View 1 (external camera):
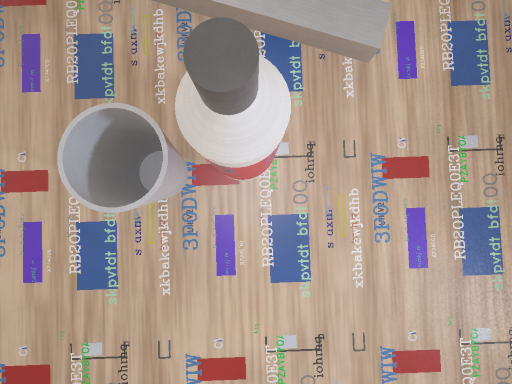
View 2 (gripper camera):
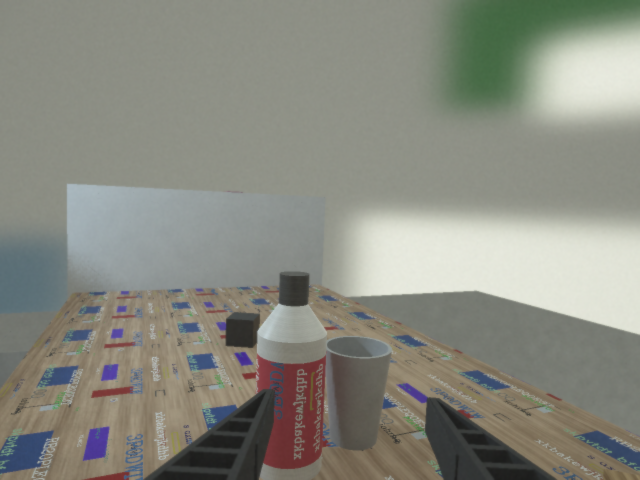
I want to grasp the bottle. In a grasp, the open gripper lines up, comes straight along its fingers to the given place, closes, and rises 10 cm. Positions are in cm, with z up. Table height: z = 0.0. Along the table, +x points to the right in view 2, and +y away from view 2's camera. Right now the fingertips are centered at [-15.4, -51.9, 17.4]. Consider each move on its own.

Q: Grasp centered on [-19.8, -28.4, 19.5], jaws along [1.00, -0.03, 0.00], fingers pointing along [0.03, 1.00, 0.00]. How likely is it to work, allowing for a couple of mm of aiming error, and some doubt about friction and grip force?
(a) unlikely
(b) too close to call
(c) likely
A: a

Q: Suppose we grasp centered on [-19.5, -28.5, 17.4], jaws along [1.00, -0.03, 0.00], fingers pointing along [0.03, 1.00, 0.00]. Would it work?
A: No

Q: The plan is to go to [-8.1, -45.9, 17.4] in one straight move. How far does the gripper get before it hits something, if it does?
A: All the way

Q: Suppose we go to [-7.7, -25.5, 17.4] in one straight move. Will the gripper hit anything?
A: No.

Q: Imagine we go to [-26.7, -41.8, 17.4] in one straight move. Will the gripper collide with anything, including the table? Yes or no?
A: No
